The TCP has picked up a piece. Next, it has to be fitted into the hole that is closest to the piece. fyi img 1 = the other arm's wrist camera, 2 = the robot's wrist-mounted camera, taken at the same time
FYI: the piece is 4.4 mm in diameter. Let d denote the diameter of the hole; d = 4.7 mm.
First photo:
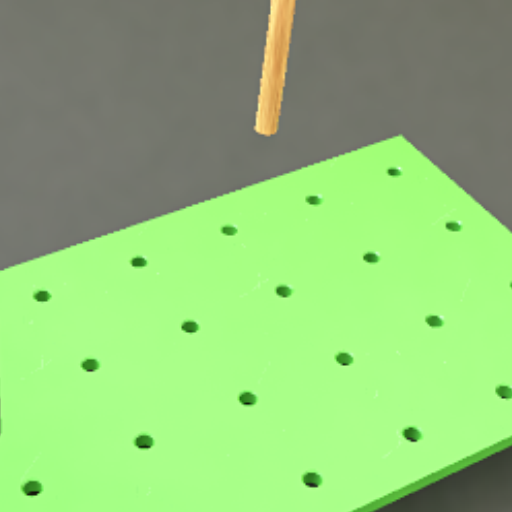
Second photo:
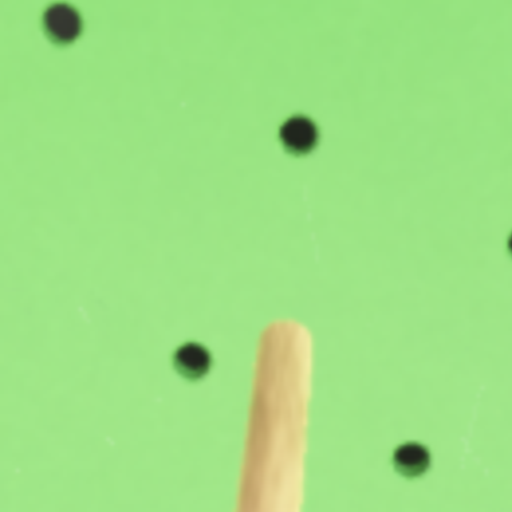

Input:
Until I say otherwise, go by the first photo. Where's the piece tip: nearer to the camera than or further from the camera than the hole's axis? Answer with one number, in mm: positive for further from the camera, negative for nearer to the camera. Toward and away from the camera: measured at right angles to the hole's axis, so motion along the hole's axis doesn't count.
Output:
-0.9
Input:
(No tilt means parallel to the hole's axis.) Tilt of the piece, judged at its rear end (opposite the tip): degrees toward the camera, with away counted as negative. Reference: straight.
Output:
-3°
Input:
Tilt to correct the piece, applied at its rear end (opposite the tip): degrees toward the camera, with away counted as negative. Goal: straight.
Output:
3°
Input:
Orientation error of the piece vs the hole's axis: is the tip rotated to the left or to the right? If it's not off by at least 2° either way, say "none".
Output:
left
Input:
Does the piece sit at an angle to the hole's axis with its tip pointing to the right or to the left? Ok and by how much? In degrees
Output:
3° left
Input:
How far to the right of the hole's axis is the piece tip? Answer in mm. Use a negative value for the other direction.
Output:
-0.6
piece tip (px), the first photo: (266, 128)
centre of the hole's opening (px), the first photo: (248, 397)
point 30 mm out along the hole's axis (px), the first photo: (254, 313)
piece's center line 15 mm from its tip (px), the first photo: (275, 61)
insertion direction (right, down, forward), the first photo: [-0.03, 0.66, 0.75]
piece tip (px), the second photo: (284, 345)
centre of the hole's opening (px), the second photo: (297, 137)
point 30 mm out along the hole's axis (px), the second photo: (293, 200)
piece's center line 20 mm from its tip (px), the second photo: (273, 449)
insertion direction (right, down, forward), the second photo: [0.07, -0.47, 0.88]
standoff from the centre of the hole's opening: 82.1 mm
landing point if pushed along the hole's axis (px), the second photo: (298, 127)
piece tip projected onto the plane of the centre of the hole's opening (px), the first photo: (245, 400)
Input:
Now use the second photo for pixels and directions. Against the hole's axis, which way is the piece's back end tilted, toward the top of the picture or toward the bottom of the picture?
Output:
down
